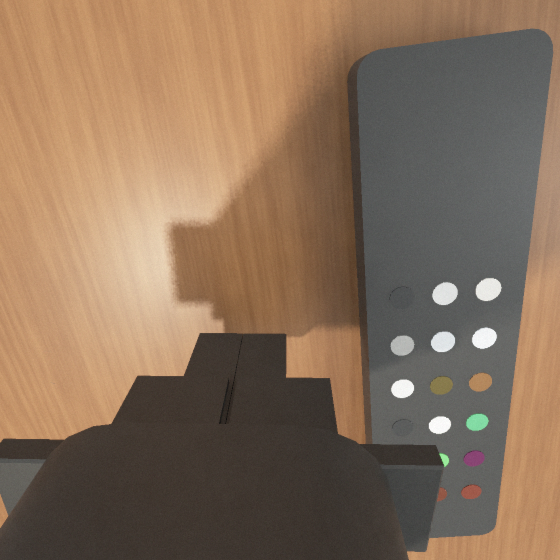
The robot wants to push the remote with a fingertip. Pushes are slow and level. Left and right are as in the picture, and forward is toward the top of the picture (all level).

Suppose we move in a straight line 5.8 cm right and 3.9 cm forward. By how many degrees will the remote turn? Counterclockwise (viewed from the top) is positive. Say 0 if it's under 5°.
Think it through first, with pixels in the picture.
The push goes from [244, 351] to [446, 234].
In the picture, it goes mostly right.
The center of mass is at [433, 337]. Projected to the push's height, it's at [437, 345].
The push's line passes above the center of mass.
Pushing right, above the center of mass, turns it clockwise.
Answer: -24

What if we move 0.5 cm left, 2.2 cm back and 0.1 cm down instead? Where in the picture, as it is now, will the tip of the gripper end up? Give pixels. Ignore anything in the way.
[231, 405]
